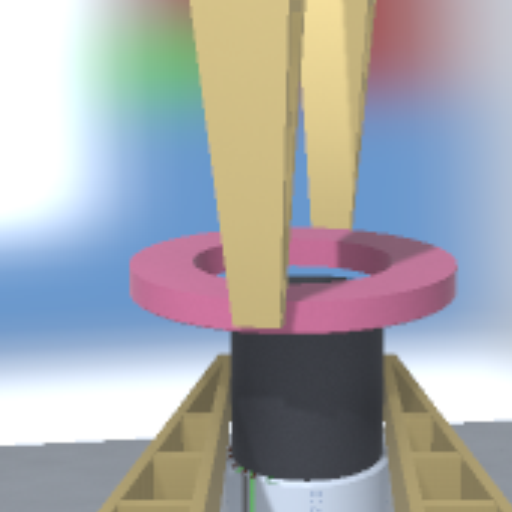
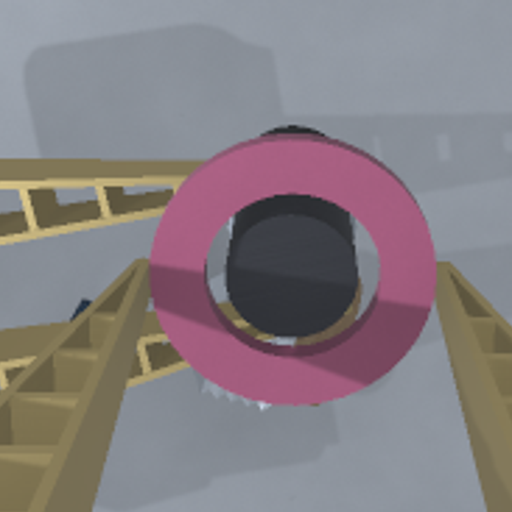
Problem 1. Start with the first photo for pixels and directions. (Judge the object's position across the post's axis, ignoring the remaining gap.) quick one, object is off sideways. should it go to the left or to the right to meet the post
to the right
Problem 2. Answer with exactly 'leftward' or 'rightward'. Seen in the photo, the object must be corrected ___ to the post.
rightward
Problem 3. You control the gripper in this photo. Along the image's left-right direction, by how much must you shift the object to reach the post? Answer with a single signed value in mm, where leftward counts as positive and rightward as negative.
-2.3 mm
